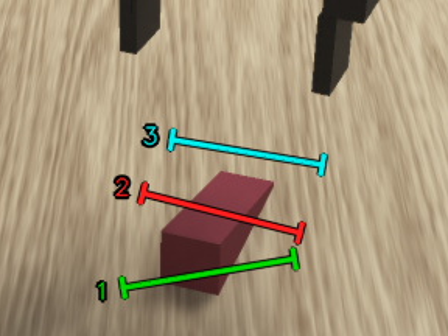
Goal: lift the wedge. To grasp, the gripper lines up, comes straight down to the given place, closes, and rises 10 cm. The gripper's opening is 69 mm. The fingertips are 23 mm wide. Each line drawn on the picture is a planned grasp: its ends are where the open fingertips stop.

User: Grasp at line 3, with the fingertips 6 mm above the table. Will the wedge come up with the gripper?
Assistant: No.
